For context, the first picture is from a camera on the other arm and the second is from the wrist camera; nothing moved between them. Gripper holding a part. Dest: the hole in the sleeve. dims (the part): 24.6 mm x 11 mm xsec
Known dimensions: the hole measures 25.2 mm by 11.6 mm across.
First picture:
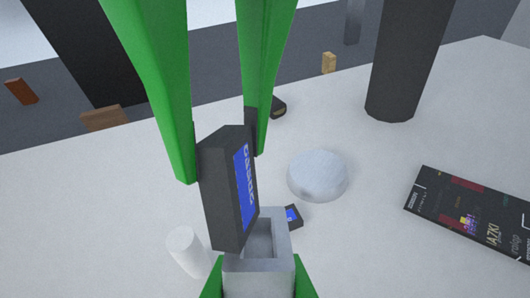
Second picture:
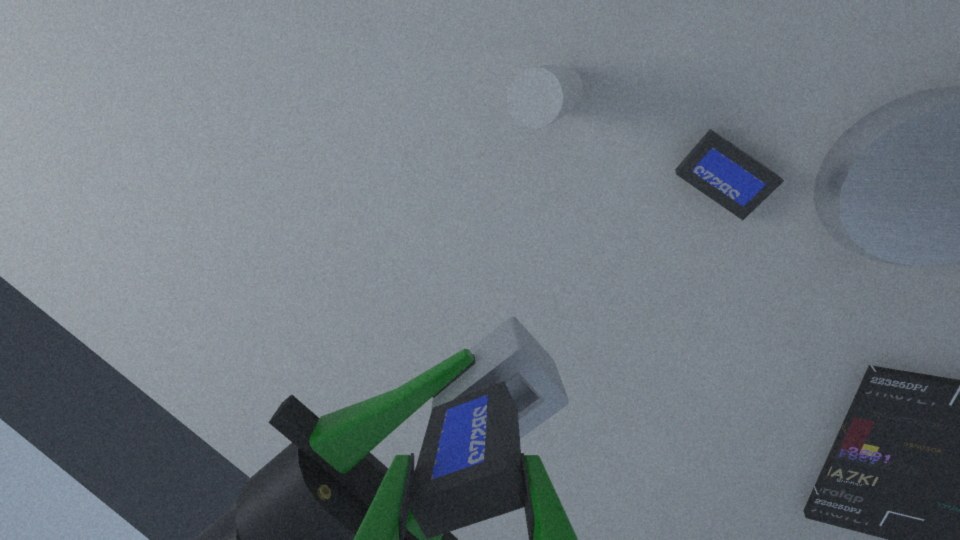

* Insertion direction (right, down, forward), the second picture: [-0.02, -0.30, 0.95]
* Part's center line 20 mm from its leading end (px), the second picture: [470, 448]
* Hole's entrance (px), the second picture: [499, 410]
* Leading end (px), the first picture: [238, 230]
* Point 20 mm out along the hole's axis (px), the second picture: [503, 452]
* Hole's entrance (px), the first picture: [258, 233]
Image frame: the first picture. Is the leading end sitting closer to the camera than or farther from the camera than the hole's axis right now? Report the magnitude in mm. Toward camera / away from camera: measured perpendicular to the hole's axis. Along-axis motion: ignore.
3.0 mm closer
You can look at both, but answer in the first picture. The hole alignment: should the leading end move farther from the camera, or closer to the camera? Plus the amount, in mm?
3.0 mm farther
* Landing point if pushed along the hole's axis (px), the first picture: [238, 239]
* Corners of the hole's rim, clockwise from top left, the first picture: [246, 215], [270, 215], [274, 255], [243, 256]
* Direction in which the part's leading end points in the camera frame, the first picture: [0.08, 0.93, 0.37]
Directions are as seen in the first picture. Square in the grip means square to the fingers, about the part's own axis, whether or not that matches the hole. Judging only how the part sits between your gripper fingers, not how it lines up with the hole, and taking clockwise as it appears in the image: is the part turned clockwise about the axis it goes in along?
No
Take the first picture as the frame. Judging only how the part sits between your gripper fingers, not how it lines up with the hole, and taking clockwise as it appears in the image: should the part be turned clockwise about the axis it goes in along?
Yes
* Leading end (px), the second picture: [475, 408]
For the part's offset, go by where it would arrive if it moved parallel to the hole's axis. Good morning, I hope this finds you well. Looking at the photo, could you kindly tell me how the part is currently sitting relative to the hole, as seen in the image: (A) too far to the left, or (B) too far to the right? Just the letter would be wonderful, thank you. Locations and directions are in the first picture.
A
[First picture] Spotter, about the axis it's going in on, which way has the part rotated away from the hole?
Clockwise
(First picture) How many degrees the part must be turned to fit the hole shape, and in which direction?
17° counterclockwise
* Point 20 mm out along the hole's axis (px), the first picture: [258, 192]
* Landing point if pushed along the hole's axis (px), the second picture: [475, 400]
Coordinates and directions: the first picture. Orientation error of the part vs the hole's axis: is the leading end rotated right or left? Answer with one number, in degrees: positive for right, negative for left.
5
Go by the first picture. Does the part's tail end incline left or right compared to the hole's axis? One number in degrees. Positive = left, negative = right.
5
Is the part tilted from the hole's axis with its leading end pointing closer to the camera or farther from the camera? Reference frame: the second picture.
Farther
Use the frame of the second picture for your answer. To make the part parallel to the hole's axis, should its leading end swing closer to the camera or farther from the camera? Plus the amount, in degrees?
4° closer
